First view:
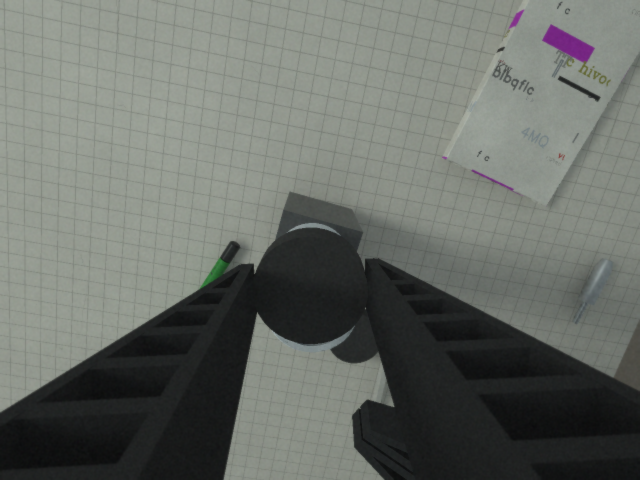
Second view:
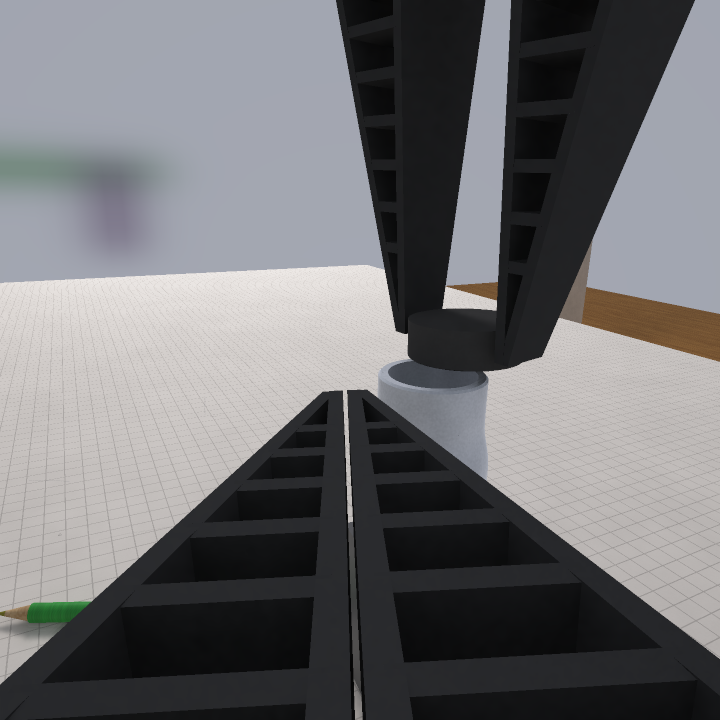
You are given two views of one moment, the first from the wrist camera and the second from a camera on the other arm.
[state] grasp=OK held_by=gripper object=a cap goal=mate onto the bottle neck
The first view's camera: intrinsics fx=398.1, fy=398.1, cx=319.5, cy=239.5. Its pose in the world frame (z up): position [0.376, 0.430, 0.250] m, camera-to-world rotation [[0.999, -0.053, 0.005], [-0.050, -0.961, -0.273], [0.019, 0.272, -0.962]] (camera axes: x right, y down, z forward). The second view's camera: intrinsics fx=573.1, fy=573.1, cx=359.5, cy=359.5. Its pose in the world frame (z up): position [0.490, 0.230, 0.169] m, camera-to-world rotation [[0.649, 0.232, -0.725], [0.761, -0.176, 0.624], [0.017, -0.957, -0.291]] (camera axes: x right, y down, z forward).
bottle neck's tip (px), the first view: [312, 312]
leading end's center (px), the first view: [311, 278]
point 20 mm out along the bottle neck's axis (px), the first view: [312, 339]
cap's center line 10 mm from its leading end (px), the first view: [310, 289]
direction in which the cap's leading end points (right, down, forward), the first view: [0.02, -0.28, 0.96]
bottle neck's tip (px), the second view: [432, 373]
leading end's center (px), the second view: [465, 355]
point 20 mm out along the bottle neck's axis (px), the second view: [436, 312]
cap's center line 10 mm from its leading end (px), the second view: [466, 326]
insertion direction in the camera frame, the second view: [-0.02, 0.96, 0.29]
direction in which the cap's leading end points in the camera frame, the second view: [0.01, 0.96, 0.27]
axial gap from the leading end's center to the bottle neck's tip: 3 mm
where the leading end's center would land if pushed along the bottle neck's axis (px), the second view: [464, 365]
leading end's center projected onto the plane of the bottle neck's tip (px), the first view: [311, 275]
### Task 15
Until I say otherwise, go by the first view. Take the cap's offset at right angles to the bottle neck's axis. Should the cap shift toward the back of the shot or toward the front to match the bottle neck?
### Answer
Toward the back
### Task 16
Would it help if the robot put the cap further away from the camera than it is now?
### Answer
Yes
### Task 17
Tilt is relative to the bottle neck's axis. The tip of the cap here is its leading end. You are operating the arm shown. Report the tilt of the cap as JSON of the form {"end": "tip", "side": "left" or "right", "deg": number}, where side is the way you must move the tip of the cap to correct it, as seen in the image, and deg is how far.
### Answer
{"end": "tip", "side": "left", "deg": 2}
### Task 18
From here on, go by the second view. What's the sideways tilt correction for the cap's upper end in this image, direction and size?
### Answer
Right, 2°
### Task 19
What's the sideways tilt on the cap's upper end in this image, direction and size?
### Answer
Left, 2°
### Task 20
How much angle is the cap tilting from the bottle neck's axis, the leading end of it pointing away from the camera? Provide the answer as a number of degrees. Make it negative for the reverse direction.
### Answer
-1
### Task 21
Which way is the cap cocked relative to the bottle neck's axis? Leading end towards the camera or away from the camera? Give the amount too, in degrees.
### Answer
1° towards
